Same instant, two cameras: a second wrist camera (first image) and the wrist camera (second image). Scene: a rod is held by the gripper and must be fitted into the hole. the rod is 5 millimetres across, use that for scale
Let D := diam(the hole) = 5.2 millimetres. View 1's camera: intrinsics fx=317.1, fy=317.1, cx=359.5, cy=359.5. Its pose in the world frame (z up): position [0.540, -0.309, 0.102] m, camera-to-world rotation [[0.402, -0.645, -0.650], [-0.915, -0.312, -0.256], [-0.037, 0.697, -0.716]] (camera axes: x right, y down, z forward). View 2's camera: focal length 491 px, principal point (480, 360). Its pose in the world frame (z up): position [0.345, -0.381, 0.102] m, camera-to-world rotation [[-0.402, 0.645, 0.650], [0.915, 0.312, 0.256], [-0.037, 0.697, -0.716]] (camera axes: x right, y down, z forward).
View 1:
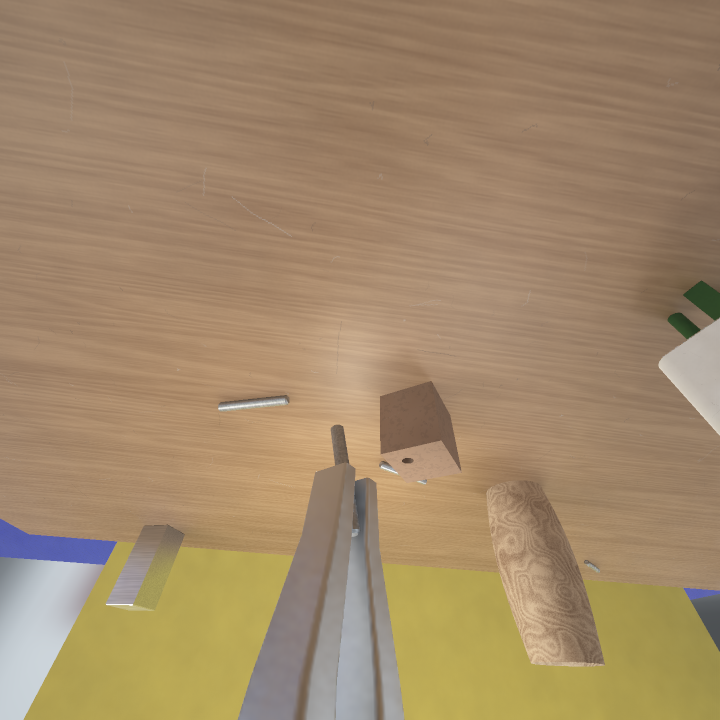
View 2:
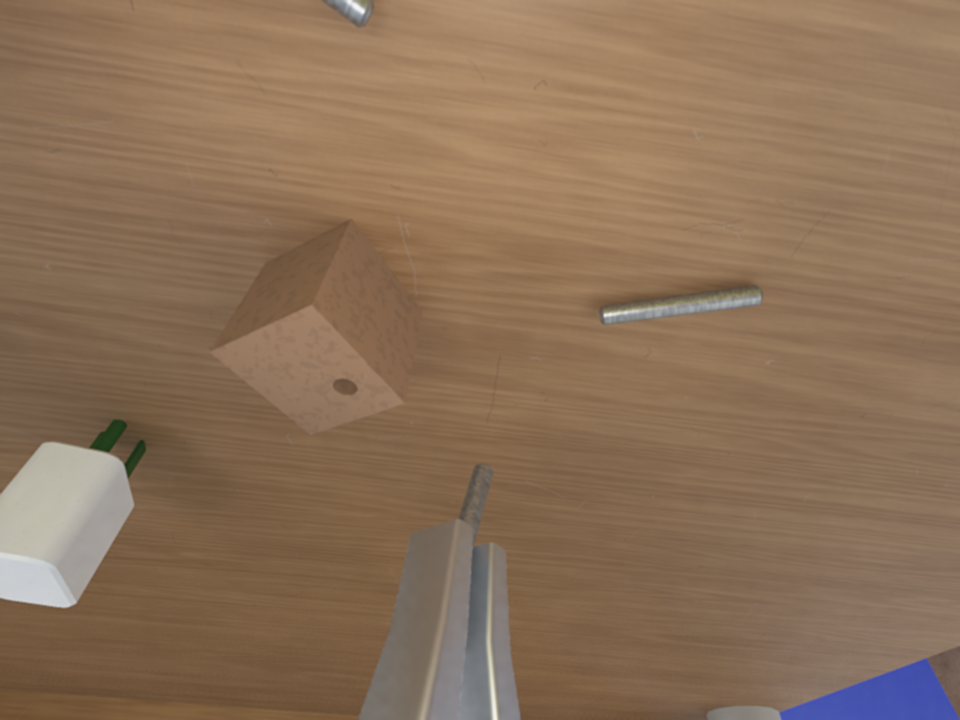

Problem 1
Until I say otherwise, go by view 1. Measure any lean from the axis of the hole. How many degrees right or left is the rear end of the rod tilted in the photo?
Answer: 12° right.
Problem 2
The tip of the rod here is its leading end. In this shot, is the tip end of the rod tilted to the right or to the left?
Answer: It's tilted to the left.
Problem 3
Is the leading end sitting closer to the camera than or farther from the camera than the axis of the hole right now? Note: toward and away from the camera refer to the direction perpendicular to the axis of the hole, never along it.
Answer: Closer
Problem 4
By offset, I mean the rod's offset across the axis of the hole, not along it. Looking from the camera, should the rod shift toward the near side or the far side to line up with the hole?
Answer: Far side
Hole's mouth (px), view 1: (407, 460)
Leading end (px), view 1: (336, 427)
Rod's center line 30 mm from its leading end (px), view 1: (348, 506)
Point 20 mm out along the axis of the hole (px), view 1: (411, 507)
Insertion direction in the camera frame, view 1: [0.04, -0.70, 0.72]
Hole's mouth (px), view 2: (345, 387)
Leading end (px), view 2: (484, 467)
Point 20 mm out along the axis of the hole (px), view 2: (319, 466)
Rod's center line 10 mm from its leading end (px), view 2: (474, 503)
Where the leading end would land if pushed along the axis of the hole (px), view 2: (484, 462)
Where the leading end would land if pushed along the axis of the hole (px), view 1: (337, 423)
